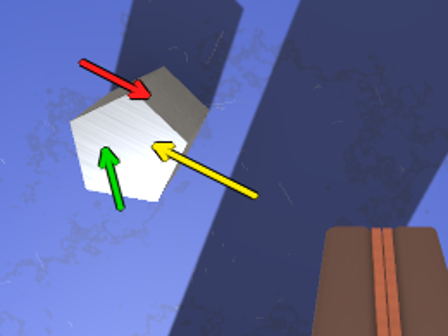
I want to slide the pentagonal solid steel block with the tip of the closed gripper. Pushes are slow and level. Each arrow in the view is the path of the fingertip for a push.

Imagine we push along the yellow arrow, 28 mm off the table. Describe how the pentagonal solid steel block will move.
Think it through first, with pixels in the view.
The push goes from [255, 195] to [156, 146].
In the view, it goes mostly left.
The center of mass is at [143, 132]. Projected to the push's height, it's at [137, 138].
The push's line passes through the center of mass.
Pushing left, through the center of mass, slides it with almost no turn.
Answer: It slides along with almost no turn.
